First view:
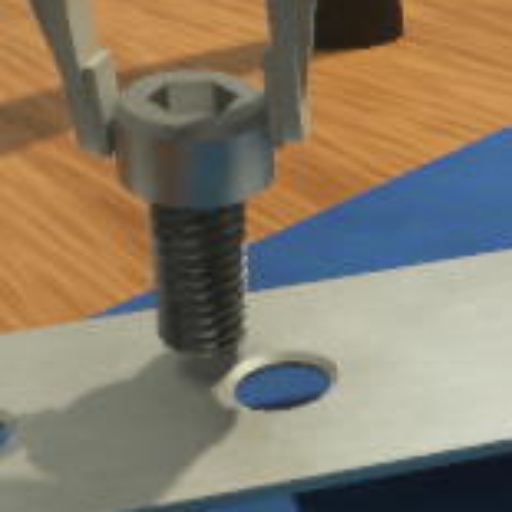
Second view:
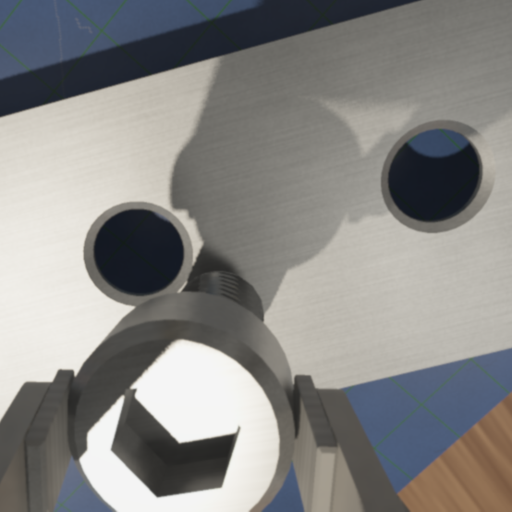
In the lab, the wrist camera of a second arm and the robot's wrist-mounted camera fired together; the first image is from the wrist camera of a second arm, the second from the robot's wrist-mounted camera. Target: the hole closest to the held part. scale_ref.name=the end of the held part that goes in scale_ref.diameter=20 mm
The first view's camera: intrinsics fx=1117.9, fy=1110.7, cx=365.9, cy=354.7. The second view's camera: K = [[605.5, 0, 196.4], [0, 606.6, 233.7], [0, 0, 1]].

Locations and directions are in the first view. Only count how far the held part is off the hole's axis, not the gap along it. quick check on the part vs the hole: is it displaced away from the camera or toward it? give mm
away from the camera, 15.4 mm
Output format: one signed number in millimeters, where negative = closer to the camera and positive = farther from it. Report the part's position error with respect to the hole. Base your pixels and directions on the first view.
15.4
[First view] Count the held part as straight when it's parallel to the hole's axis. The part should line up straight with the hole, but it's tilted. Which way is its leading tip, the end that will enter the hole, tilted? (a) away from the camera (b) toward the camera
a
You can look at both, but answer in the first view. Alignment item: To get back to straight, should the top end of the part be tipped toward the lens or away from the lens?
The top end should be tipped 7° away from the lens.
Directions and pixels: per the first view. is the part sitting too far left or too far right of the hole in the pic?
too far left
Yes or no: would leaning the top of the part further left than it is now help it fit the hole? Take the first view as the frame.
yes
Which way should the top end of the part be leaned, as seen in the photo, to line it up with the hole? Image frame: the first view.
Left
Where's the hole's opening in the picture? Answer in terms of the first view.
x=281, y=379
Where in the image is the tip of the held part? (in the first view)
x=202, y=333
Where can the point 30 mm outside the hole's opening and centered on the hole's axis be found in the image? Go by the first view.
x=262, y=251
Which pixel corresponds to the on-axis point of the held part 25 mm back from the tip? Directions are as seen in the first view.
x=198, y=234
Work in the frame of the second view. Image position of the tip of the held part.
x=219, y=313
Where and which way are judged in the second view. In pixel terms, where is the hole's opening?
x=138, y=255
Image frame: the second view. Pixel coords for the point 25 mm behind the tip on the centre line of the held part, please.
x=204, y=354
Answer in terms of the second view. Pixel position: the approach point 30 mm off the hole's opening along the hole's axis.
x=121, y=305
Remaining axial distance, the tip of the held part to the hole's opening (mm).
5.7 mm
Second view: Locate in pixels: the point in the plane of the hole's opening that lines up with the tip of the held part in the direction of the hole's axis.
x=218, y=303
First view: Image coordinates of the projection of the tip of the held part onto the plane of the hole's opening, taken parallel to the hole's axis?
x=206, y=356
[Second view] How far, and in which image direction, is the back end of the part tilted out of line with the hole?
9° to the left
